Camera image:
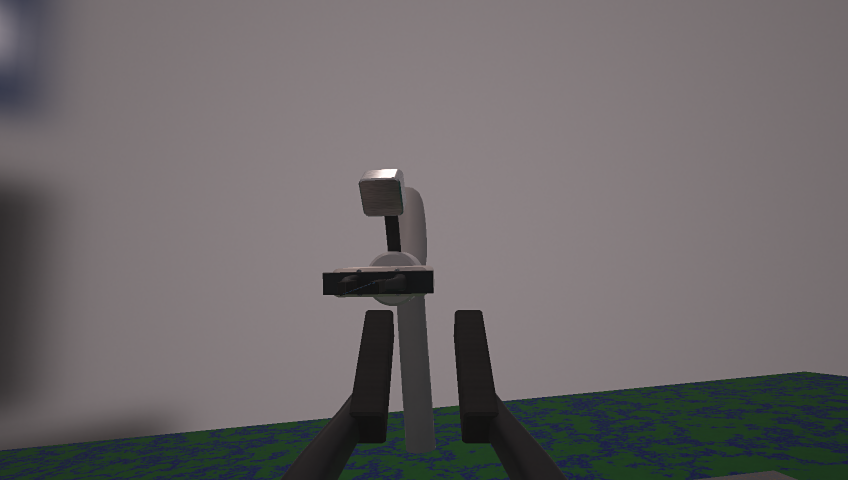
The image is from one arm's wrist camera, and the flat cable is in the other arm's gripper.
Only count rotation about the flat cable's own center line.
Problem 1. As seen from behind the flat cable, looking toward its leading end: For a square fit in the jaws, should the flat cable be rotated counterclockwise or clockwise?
Counterclockwise

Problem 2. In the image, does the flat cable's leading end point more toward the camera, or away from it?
Toward
